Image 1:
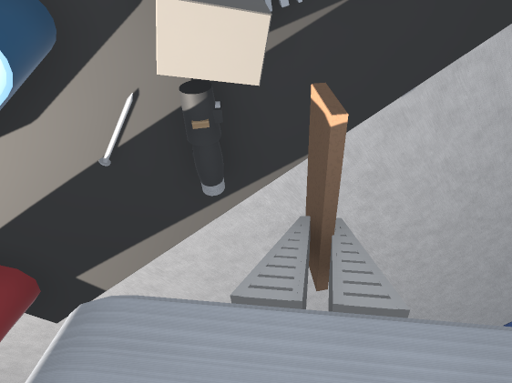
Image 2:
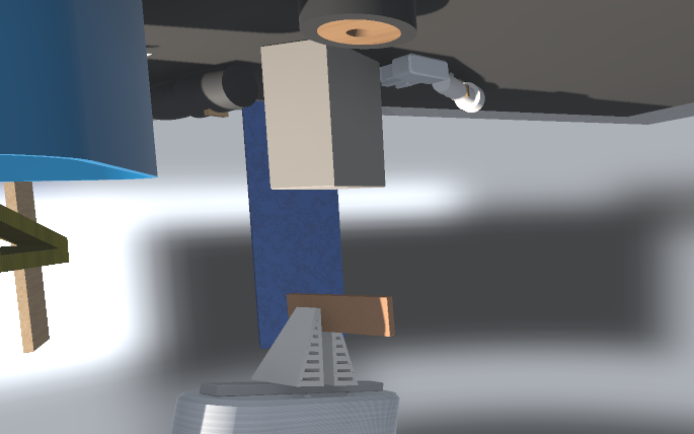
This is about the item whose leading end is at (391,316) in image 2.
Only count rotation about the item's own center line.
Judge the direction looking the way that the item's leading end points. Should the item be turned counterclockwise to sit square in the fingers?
yes
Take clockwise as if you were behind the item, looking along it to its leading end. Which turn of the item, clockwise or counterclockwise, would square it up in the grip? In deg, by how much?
counterclockwise, 17 degrees
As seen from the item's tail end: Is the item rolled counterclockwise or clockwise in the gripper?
clockwise
